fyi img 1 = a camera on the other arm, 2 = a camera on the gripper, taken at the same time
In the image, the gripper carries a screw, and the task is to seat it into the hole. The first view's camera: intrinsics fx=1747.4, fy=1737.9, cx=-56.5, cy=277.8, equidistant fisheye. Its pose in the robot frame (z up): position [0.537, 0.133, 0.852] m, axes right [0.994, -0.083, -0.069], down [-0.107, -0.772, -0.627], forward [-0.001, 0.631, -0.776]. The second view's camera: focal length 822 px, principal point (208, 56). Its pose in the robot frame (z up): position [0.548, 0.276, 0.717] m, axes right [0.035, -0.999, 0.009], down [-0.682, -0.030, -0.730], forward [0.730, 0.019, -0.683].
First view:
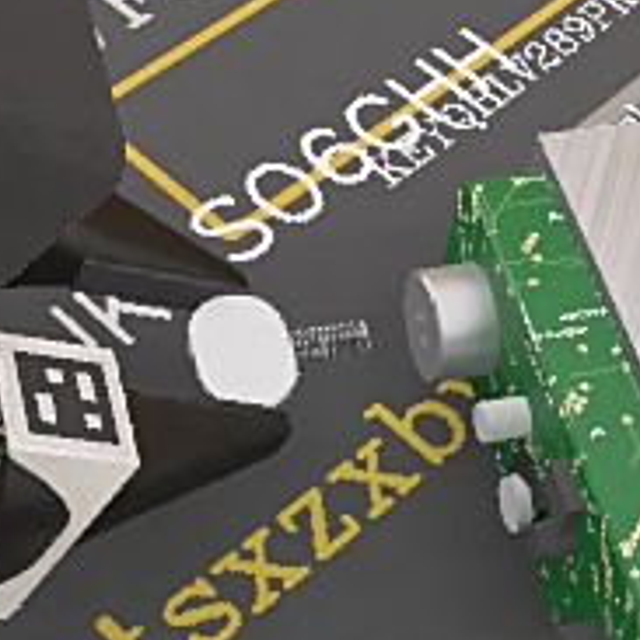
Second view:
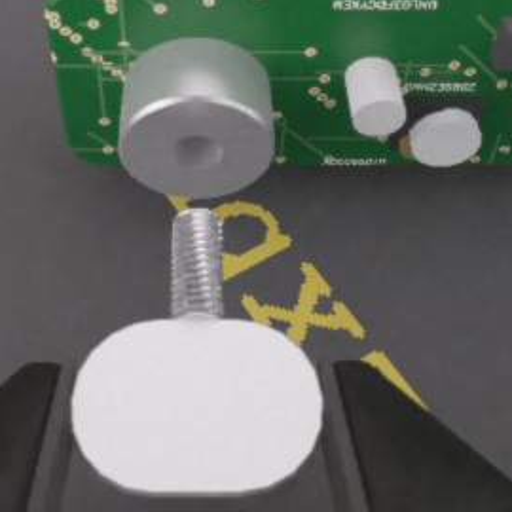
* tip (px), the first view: (364, 336)
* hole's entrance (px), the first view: (421, 327)
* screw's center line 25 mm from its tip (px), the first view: (198, 362)
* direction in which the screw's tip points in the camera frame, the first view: [0.99, -0.14, 0.03]
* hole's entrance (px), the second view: (196, 152)
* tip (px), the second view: (196, 221)
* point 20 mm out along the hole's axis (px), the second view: (197, 324)
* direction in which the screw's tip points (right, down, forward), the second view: [-0.01, -0.68, 0.73]
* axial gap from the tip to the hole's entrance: 8.9 mm
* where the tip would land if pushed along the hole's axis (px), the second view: (196, 152)
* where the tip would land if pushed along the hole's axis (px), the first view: (421, 327)
